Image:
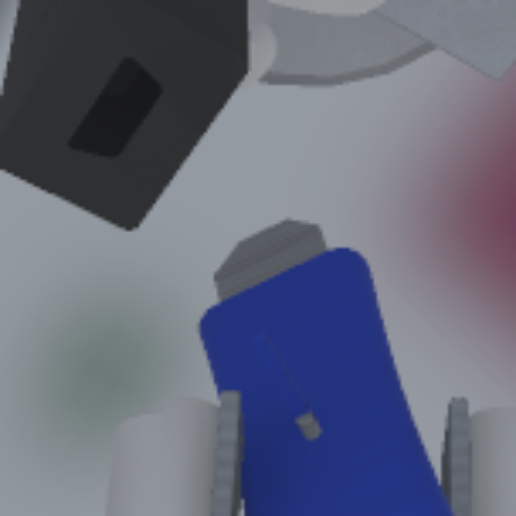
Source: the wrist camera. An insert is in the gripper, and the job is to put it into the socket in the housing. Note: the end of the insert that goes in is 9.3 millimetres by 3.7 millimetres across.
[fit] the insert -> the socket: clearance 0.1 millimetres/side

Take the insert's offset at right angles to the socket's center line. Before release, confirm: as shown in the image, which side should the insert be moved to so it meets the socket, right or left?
Left
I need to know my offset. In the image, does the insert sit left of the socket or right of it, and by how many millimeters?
Right of it, 12 mm
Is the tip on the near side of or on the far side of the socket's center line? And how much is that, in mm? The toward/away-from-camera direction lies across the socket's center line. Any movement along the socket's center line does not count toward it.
9 mm to the far side
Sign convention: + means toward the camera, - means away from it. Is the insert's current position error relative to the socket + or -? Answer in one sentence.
The error is -.
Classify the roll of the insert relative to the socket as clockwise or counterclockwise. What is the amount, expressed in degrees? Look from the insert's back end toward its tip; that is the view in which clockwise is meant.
32 degrees clockwise
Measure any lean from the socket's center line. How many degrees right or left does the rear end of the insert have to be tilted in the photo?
6° left.
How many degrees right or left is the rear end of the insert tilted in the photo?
6° right.
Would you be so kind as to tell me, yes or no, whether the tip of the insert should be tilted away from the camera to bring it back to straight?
No
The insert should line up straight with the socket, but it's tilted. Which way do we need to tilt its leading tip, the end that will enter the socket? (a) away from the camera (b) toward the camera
b
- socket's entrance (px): [118, 112]
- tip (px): [267, 238]
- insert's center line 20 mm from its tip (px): [306, 380]
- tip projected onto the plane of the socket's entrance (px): [266, 218]
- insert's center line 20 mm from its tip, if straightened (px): [274, 399]
